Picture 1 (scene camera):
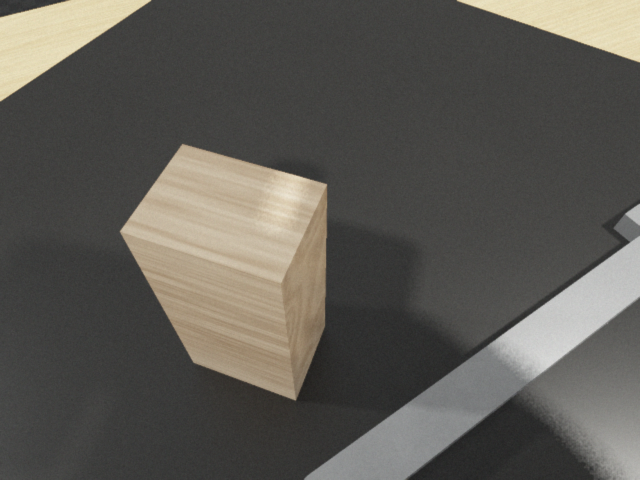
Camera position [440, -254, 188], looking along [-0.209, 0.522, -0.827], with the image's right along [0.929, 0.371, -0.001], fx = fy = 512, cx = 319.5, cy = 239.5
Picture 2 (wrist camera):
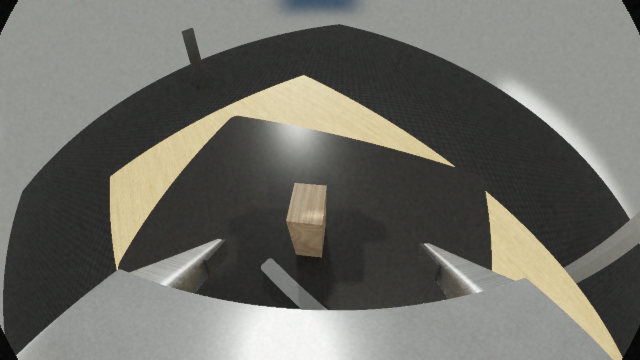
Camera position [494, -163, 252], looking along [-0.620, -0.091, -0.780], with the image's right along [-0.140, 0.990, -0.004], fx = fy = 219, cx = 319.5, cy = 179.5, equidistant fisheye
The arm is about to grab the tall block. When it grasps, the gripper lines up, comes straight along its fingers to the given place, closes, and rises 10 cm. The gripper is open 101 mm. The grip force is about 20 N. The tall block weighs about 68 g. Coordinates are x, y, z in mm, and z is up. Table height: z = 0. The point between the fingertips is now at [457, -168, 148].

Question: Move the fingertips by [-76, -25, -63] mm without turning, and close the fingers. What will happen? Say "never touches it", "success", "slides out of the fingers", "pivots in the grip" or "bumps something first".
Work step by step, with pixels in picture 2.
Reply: Open fingertips: [255, 194] and [361, 196]
Their height above the table: 85 mm
Way in: clear.
The fingers overlap it by 9 mm from their tips.
Width at the pads: 31 mm
Once gripped, the pads press on it about 5° from head-on.
Weight: about 68 g
Center of mass: [309, 224]
The pads can hold that.
Answer: success
